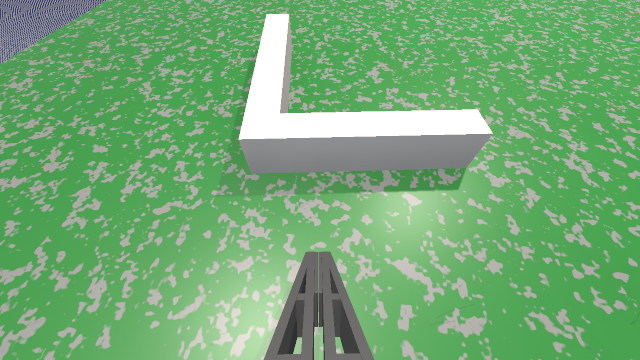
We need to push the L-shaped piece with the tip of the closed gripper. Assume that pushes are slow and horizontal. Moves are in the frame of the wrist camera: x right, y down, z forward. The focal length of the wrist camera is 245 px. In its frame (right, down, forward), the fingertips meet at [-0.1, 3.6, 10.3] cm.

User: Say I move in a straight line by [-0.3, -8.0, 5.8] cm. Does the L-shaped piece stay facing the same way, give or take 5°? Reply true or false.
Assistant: true
